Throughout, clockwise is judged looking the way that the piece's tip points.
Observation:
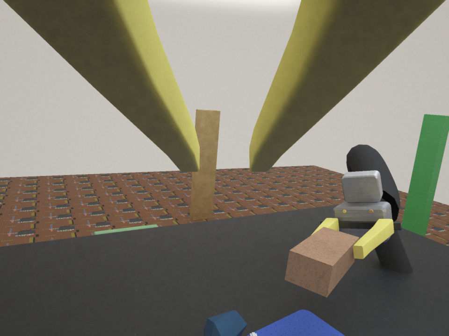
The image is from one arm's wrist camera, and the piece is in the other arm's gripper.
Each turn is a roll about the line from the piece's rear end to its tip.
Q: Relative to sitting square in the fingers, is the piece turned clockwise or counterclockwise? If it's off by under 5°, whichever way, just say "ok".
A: counterclockwise

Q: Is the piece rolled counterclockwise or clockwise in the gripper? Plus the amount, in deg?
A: 16° counterclockwise
